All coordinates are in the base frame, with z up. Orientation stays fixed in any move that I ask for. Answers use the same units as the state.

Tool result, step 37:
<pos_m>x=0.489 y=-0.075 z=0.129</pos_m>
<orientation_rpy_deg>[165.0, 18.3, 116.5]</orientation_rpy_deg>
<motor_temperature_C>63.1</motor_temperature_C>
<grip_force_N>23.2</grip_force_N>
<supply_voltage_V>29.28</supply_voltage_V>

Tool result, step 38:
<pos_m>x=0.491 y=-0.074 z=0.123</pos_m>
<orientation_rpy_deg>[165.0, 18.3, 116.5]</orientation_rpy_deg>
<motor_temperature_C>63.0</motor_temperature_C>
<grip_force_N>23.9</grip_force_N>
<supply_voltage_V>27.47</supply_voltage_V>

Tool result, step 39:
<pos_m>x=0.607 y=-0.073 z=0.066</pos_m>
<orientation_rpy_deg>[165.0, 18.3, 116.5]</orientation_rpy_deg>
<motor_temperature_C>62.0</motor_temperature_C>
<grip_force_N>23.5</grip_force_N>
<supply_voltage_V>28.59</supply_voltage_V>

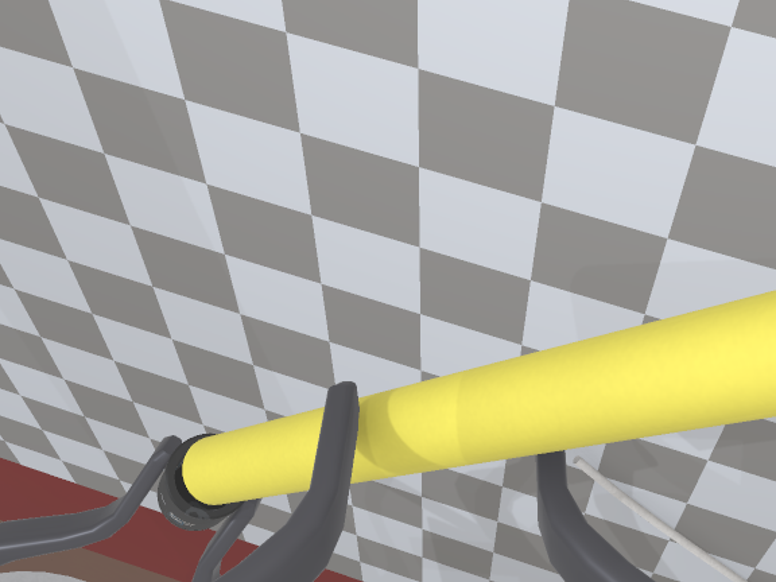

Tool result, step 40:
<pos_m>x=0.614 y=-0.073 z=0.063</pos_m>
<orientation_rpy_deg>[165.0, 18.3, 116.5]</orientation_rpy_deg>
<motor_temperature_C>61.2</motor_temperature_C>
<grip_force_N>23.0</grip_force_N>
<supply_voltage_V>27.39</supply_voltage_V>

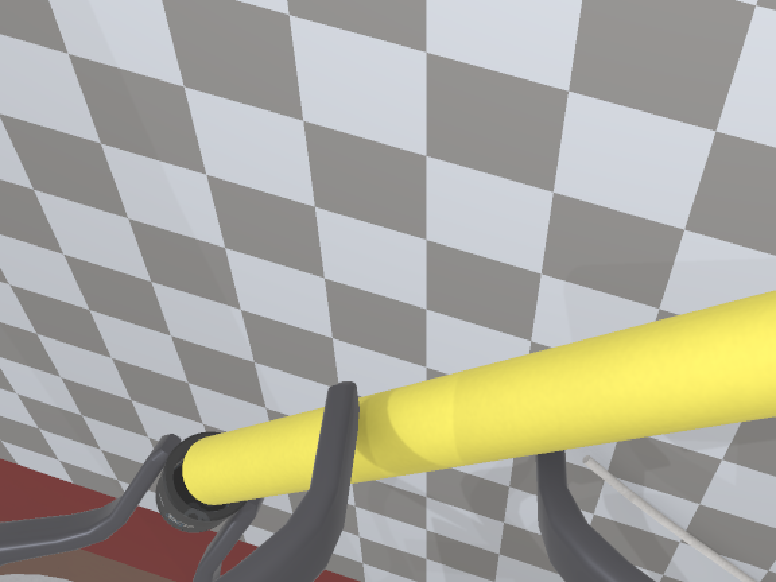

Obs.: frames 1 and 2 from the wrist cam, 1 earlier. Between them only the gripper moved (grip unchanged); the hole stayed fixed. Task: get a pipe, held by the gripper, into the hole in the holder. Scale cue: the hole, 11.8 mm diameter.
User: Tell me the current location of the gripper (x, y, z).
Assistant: x=0.614 y=-0.073 z=0.063

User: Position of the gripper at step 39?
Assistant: x=0.607 y=-0.073 z=0.066
